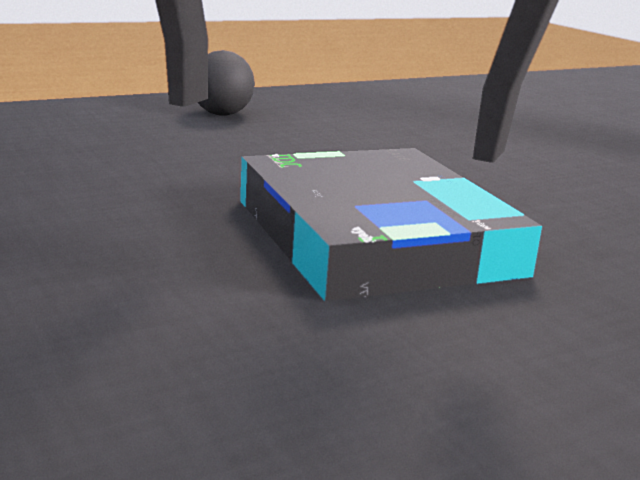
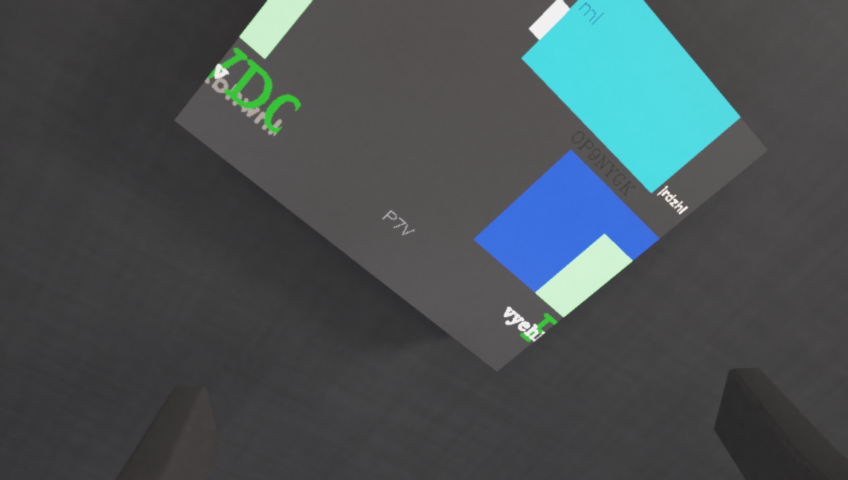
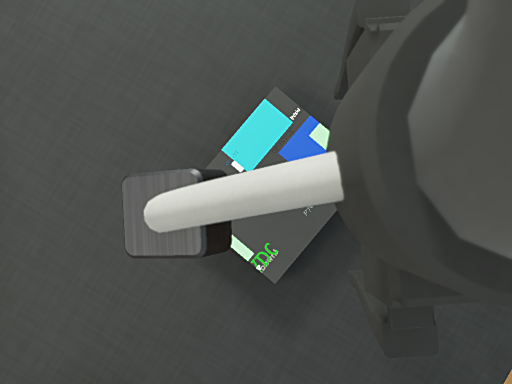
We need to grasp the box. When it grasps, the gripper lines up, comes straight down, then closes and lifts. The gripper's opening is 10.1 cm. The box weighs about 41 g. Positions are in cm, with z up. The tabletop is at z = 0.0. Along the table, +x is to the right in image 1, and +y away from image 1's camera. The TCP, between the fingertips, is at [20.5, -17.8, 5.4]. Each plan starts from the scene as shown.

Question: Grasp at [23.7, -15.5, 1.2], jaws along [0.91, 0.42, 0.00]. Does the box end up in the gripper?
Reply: Yes.

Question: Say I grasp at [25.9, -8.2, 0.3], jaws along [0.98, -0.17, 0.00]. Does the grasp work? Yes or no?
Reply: No

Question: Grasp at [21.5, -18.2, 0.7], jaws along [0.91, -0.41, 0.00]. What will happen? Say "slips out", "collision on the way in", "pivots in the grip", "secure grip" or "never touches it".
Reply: slips out
